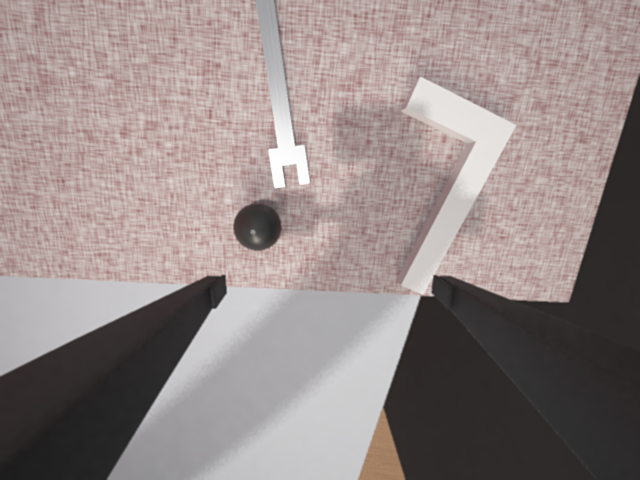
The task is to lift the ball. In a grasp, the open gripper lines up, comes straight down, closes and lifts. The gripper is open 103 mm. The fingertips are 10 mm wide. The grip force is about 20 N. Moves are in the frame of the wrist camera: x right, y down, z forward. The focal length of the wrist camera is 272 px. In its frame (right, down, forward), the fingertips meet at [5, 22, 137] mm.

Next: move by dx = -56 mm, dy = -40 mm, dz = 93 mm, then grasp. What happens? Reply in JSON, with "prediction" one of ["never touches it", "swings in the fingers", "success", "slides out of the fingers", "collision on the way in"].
{"prediction": "success"}

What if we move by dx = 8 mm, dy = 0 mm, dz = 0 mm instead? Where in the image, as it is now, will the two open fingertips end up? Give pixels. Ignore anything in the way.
[243, 283] and [447, 283]

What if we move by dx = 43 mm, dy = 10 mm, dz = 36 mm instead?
[315, 289] and [475, 289]

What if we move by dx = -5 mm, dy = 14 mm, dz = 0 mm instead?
[216, 311] and [421, 310]

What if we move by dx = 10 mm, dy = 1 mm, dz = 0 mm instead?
[246, 286] and [450, 286]
